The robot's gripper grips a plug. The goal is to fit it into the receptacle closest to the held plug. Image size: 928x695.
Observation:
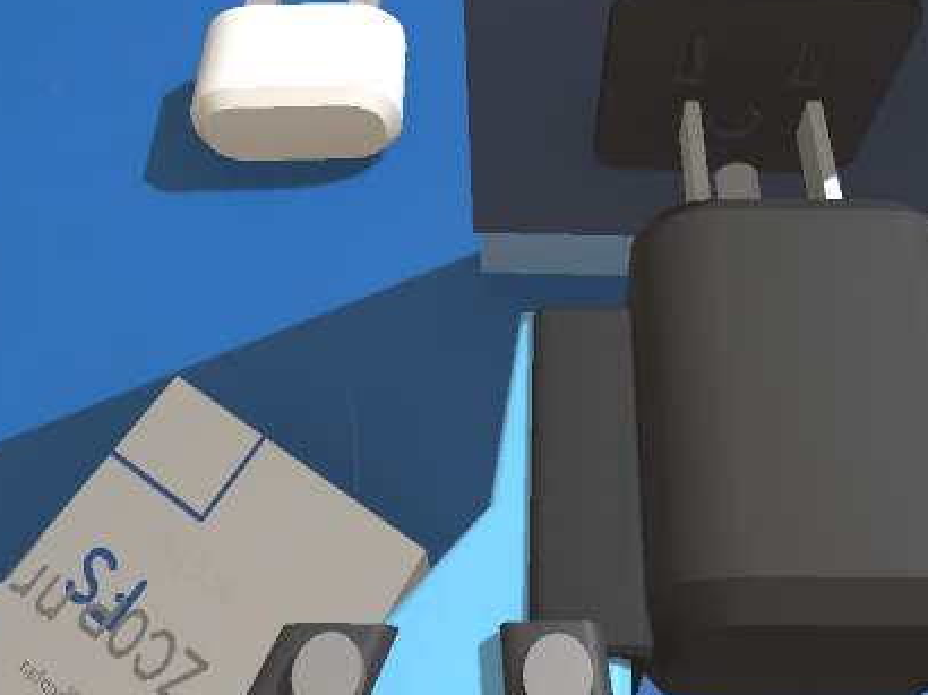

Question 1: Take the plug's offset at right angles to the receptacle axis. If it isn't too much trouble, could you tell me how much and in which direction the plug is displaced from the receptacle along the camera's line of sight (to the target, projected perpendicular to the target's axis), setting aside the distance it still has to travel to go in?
4 mm away from the camera

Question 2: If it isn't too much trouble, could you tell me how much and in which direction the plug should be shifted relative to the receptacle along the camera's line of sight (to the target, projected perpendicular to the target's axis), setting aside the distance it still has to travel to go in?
4 mm toward the camera

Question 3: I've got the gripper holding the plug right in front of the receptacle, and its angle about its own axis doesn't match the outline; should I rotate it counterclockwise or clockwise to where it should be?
Rotate it 2.8° clockwise.

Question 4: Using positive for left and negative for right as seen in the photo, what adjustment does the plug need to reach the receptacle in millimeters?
-1 mm
